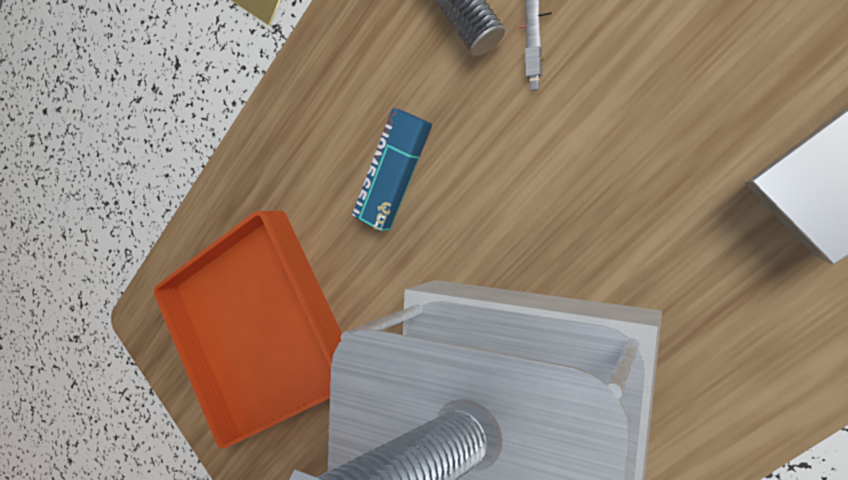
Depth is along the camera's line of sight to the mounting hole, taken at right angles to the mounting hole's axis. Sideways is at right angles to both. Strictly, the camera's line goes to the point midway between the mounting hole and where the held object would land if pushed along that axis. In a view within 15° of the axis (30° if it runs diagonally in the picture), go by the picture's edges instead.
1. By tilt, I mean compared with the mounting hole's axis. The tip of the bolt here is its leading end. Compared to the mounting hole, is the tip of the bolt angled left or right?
Right.
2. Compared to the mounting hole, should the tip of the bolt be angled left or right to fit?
Left.
